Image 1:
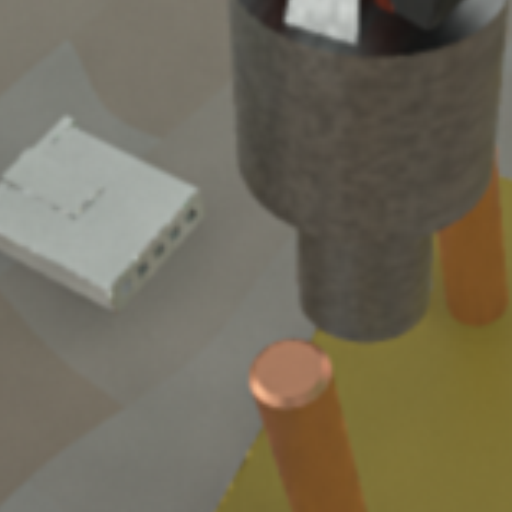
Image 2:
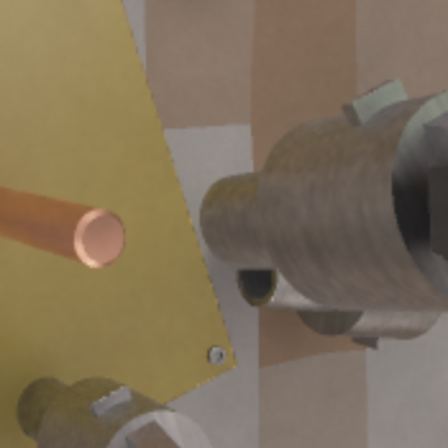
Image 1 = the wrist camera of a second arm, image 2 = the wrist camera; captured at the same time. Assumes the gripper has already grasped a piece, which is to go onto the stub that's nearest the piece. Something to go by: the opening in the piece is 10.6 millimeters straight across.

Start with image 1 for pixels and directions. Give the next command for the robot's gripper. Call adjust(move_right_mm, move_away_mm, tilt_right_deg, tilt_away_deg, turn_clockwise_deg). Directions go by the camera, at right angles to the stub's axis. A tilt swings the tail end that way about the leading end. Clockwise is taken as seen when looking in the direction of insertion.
adjust(-10.1, 6.6, -9, -6, 0)
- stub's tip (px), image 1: x=288, y=368
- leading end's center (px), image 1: x=364, y=296
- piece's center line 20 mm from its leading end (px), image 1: x=366, y=154
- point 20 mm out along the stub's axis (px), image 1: x=259, y=267
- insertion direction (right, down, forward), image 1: [0.02, 0.50, 0.87]
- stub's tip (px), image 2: x=103, y=239
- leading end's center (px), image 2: x=238, y=222
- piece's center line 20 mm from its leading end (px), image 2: x=337, y=212
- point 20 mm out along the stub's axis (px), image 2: x=177, y=259
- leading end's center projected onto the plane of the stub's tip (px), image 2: x=160, y=206
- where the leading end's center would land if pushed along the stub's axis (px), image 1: x=384, y=394
